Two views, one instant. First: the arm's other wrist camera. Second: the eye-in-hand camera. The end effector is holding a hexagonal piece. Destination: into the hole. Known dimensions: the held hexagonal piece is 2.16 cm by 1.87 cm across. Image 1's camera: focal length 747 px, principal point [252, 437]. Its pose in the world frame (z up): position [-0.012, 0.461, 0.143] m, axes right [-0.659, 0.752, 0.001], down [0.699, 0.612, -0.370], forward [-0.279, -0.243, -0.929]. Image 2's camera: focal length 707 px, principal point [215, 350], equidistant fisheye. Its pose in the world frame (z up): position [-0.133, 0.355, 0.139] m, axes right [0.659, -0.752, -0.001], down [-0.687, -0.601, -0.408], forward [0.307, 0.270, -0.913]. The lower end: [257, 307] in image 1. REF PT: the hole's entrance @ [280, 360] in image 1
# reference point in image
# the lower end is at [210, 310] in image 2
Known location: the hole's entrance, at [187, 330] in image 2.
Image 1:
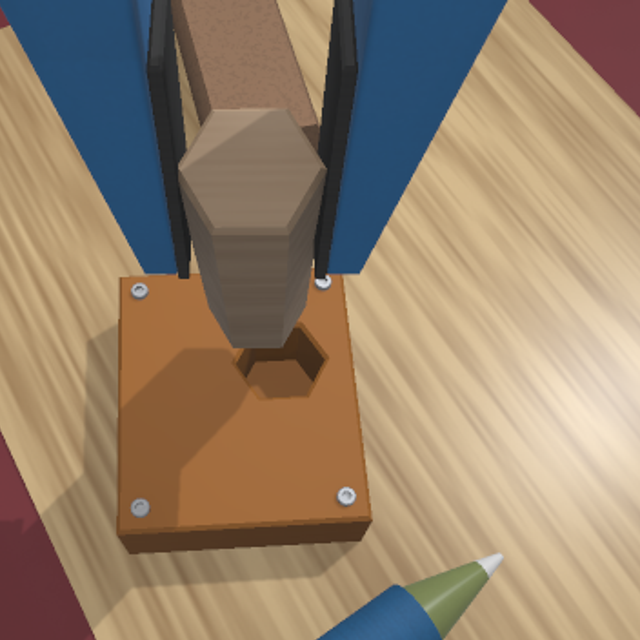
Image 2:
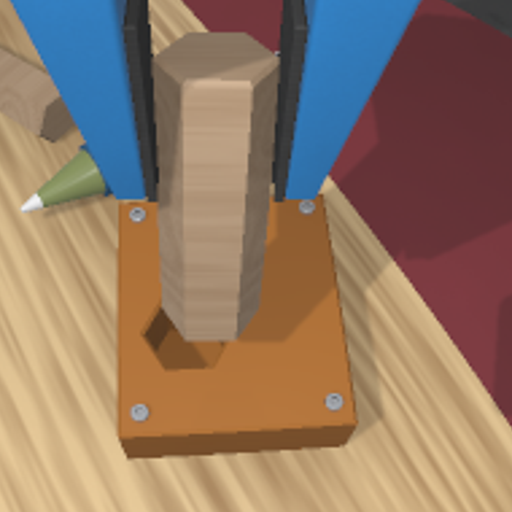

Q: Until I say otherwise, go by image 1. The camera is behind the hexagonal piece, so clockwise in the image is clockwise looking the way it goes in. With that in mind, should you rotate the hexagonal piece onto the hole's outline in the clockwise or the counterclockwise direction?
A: Rotate it in the counterclockwise direction.
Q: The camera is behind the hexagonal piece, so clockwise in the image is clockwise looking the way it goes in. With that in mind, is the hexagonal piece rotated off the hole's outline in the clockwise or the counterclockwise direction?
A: It's rotated off in the clockwise direction.
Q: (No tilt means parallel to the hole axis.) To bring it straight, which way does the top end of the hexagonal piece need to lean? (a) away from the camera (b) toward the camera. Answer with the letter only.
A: a
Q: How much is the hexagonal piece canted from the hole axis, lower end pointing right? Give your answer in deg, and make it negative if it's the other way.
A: 1
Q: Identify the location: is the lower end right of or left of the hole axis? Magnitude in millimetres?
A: left, 6.0 mm
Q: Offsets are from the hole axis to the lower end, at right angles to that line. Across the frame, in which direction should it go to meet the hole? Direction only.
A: right
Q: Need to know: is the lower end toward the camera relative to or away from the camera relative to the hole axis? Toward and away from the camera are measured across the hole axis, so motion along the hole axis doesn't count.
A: away
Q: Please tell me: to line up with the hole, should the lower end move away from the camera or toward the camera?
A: toward
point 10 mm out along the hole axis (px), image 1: [282, 339]
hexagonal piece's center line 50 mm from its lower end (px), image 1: [252, 210]
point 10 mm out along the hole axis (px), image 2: [186, 312]
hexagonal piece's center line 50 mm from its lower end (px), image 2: [215, 121]
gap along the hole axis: 17.9 mm
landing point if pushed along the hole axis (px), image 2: [211, 344]
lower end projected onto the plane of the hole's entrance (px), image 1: [256, 346]
